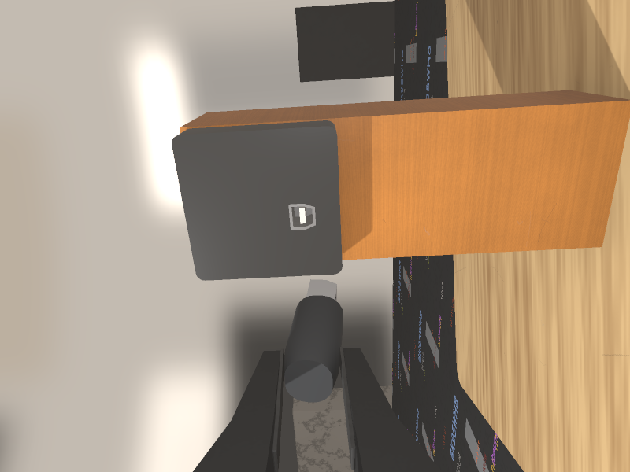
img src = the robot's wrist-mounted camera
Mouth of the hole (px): x=302, y=216
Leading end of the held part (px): x=324, y=291
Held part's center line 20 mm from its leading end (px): x=316, y=336
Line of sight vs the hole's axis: 21 degrees
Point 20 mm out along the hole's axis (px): x=300, y=236
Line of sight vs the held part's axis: 32 degrees
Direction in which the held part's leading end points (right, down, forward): [0.11, -0.41, 0.91]
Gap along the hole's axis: 55.9 mm
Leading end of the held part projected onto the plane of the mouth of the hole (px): x=322, y=220
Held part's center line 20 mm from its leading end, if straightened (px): x=324, y=335
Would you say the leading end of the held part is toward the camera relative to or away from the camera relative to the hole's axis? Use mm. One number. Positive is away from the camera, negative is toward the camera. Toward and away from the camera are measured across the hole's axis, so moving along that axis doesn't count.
1.1
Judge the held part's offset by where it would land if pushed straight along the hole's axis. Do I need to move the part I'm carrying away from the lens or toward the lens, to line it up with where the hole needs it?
I need to move it toward the lens.
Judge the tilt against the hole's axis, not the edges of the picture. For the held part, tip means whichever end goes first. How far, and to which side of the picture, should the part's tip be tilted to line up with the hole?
6° to the left
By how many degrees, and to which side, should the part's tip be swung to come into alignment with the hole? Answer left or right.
6 degrees, left
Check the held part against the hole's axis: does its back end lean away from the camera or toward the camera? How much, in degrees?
Away, 1 degree
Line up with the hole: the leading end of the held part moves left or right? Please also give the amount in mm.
Left, 8.0 mm
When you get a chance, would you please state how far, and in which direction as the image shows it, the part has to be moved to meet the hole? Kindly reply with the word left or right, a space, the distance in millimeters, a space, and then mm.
left 8.0 mm
